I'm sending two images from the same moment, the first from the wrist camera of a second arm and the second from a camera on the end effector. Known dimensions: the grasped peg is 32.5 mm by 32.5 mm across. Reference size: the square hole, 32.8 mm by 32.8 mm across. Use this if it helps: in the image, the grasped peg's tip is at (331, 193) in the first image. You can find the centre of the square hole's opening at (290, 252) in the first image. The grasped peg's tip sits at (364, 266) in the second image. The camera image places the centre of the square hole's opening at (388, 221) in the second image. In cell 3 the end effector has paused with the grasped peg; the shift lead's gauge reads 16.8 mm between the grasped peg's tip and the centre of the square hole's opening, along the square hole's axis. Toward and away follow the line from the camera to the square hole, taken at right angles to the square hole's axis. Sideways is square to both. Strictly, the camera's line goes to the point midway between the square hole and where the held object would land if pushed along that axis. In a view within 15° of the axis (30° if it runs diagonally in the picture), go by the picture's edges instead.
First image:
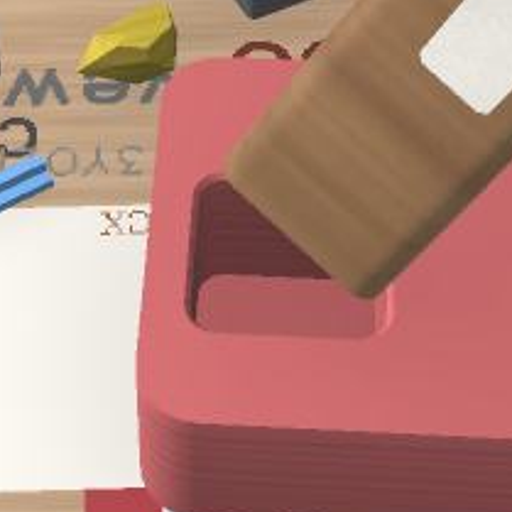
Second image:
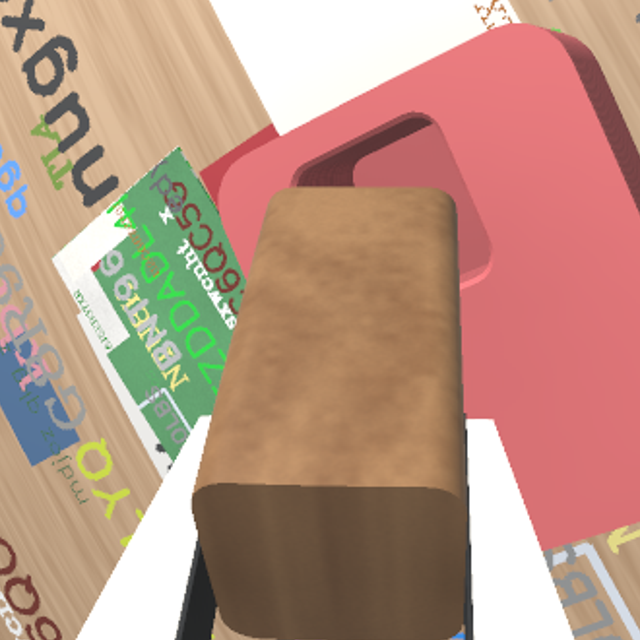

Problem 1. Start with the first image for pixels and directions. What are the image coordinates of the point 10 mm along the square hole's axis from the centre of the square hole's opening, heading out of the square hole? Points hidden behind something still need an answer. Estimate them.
(293, 215)
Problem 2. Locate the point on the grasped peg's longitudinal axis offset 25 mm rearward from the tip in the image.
(419, 96)
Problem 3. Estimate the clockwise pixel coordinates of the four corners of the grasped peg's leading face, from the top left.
(213, 168), (298, 87), (441, 216), (368, 309)
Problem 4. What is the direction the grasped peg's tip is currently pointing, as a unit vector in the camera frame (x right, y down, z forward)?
[-0.51, 0.61, 0.61]
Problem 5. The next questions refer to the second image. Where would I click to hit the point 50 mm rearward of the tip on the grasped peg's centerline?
(343, 476)
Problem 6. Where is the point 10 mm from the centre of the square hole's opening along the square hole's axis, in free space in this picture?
(368, 229)
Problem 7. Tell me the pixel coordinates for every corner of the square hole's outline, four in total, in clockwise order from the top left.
(287, 177), (426, 108), (497, 269), (352, 328)
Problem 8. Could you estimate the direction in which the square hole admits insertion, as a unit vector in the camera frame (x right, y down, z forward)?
[0.33, -0.13, 0.94]
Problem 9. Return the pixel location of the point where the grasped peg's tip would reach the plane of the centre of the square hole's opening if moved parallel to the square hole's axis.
(398, 251)
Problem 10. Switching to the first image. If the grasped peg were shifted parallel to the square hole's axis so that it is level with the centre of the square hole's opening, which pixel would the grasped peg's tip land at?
(326, 256)
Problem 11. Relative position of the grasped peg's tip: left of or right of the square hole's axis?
Right
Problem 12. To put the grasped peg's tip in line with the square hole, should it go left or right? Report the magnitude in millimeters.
Left, 6 mm
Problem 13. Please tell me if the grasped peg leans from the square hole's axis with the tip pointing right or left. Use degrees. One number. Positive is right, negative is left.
-30
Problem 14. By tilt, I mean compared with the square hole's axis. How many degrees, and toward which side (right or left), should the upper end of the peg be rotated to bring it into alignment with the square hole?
30° to the left
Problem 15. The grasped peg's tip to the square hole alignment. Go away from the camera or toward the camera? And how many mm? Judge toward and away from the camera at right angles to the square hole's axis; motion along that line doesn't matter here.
0 mm
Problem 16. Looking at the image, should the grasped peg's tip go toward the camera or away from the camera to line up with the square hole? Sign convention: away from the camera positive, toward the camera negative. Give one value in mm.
0
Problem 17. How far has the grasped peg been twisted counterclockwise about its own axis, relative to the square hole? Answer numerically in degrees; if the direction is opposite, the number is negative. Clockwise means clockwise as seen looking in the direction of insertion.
-29
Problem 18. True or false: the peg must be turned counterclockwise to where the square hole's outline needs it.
True
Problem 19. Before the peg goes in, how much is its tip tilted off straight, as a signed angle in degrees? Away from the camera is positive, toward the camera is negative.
-7°
